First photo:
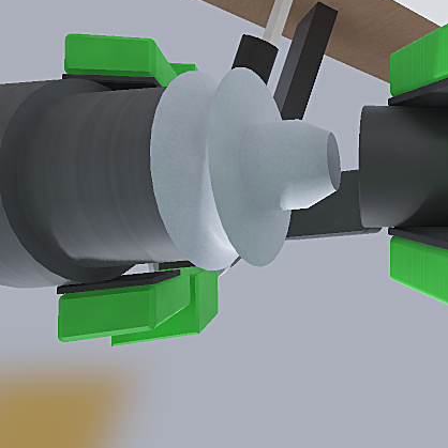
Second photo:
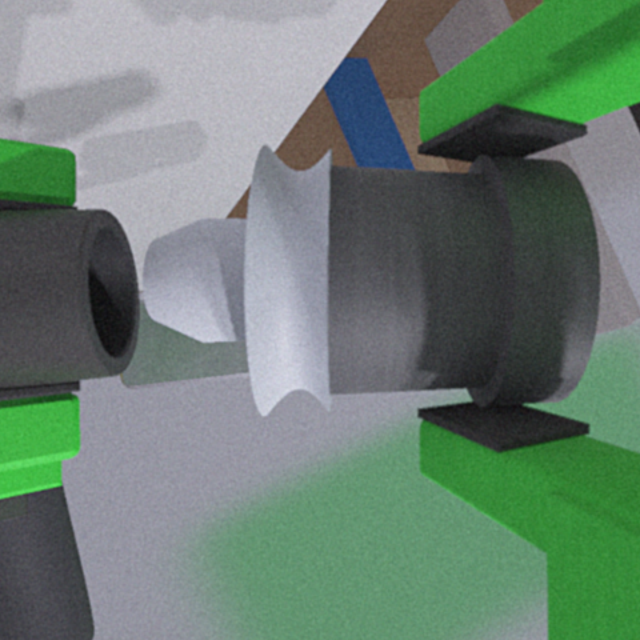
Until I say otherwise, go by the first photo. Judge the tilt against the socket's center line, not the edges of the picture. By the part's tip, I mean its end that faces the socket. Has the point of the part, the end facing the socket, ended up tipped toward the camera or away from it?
Toward the camera

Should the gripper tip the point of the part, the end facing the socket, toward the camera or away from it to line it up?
Away from it

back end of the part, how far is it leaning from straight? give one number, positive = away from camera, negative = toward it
+4°

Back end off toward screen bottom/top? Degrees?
Toward screen bottom, 5°

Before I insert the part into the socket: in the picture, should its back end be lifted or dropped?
Lifted

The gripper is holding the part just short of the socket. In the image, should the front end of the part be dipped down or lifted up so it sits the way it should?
down

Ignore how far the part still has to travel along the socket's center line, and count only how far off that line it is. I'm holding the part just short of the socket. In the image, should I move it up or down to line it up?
down

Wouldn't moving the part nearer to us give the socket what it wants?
Yes
